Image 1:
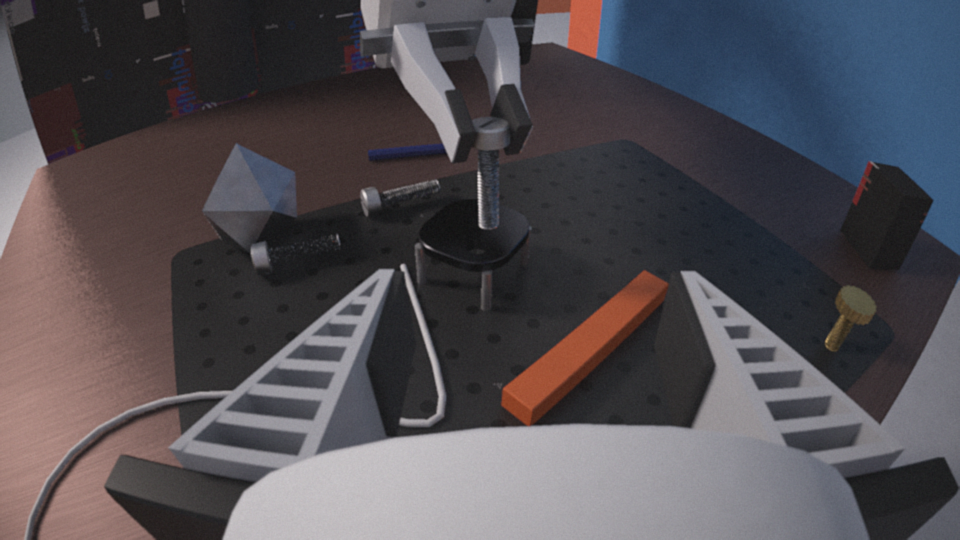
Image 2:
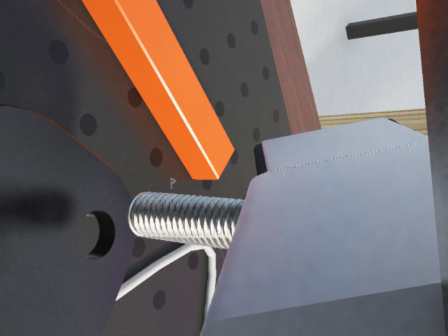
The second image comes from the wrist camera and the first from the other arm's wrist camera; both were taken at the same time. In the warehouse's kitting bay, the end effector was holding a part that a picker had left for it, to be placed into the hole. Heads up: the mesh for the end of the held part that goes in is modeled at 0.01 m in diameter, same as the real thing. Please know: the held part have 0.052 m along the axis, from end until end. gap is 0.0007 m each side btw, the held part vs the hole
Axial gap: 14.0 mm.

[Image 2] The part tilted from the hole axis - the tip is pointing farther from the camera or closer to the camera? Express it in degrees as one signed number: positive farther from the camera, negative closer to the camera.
3
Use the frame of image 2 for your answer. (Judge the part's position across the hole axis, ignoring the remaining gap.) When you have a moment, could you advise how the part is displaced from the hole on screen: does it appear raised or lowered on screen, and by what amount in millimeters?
Raised, 5.4 mm
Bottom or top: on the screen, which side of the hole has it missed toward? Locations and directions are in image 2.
top
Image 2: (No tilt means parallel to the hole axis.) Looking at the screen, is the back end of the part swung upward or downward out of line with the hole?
downward
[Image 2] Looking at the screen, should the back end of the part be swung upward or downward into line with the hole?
upward
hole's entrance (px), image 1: (477, 246)
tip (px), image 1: (488, 224)
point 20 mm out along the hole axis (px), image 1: (477, 213)
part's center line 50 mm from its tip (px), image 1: (488, 127)
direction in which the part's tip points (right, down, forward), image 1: [0.01, 0.81, 0.59]
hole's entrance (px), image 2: (97, 234)
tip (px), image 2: (143, 214)
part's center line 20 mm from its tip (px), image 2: (215, 222)
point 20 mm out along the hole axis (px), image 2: (162, 241)
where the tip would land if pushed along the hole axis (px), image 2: (99, 211)
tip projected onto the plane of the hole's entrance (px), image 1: (487, 247)
